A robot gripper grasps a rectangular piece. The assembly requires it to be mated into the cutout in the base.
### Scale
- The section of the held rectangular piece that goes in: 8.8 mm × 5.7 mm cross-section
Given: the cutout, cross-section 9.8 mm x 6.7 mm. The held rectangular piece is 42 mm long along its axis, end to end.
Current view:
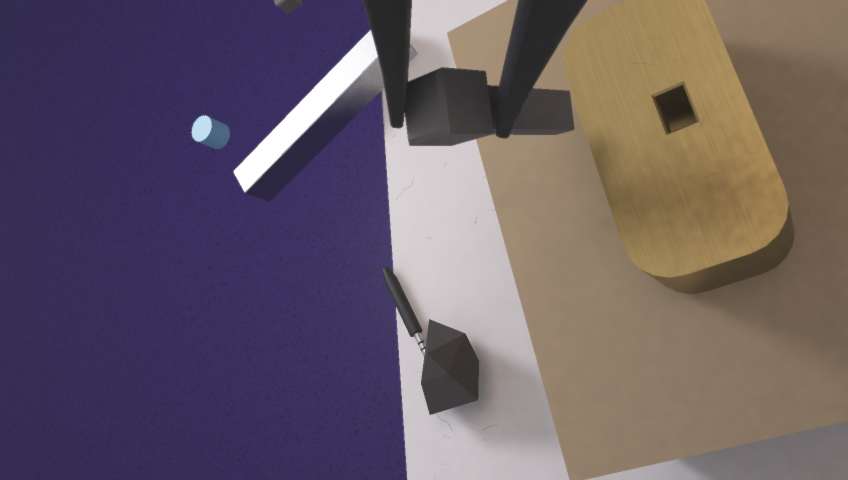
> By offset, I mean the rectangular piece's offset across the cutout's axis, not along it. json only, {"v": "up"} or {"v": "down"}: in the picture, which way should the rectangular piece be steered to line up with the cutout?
{"v": "up"}

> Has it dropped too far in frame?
Yes

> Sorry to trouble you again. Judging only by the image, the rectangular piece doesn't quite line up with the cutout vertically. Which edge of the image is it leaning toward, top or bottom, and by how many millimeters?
Bottom, 2.3 mm

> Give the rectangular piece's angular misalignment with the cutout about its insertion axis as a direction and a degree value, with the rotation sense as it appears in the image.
clockwise 17 deg

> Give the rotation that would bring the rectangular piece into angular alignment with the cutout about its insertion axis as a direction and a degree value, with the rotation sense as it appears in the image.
anticlockwise 17 deg

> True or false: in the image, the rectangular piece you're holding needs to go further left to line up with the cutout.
False

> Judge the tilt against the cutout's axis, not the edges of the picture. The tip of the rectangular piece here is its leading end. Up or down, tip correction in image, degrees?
Down 13°

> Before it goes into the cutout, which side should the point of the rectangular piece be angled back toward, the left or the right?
It should be angled back toward the left.
